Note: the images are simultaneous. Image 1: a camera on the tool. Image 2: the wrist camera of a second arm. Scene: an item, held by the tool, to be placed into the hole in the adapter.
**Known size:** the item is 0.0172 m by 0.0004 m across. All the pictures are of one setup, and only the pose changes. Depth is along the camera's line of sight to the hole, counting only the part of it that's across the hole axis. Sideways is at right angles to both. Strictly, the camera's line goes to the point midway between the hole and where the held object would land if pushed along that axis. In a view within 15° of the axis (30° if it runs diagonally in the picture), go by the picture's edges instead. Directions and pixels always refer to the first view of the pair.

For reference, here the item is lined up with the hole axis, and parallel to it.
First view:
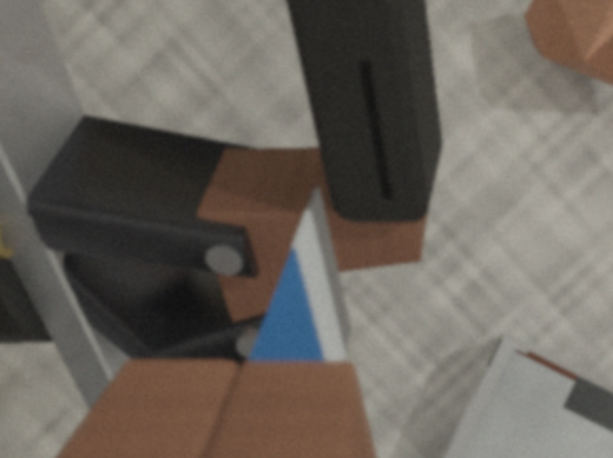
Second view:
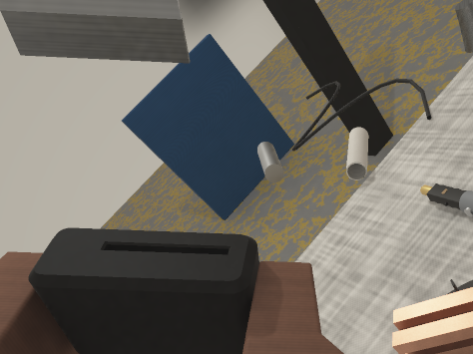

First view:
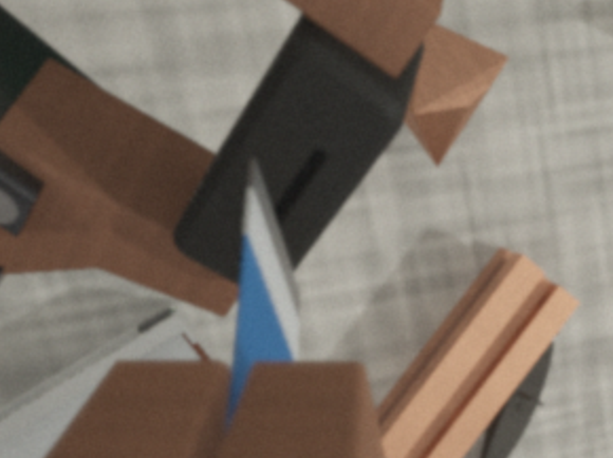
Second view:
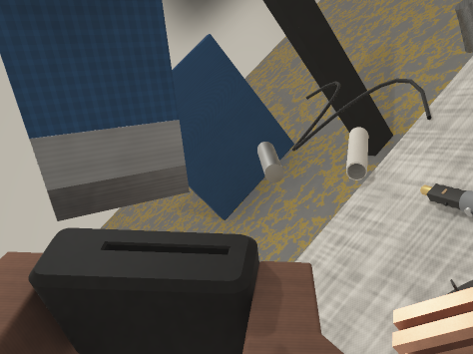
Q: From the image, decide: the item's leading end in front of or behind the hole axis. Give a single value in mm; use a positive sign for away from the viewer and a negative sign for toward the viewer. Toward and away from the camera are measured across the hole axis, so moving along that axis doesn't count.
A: -3.3
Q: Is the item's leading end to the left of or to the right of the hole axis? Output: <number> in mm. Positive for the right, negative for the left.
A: 0.5
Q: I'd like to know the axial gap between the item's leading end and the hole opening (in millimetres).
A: 7.5
